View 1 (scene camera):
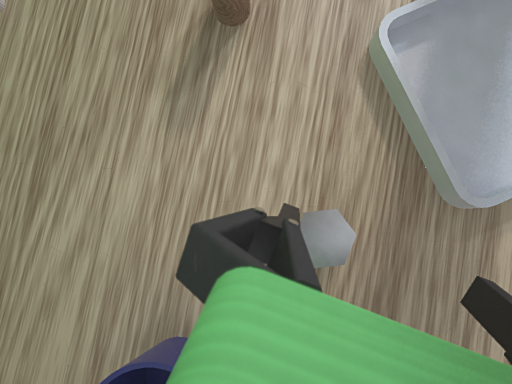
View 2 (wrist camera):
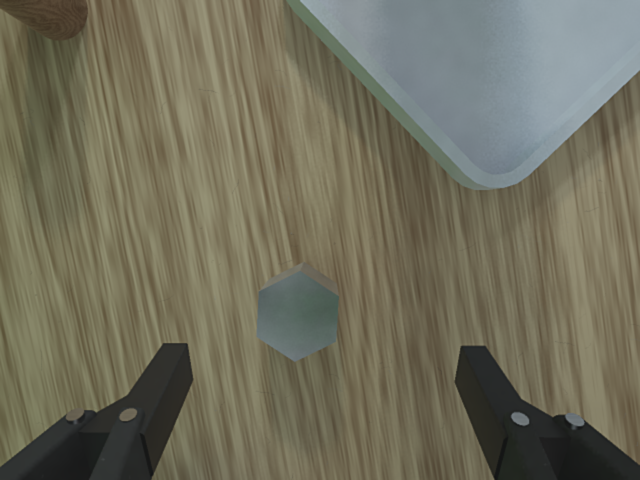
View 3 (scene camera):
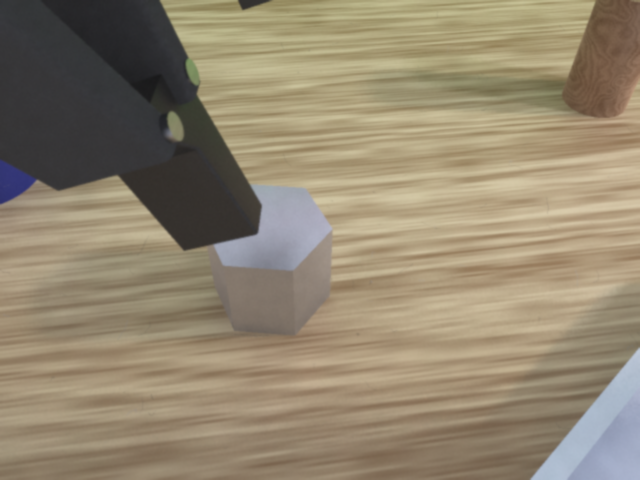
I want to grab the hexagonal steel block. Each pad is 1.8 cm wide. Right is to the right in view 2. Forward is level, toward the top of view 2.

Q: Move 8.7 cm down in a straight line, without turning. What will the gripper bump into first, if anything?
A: Nothing
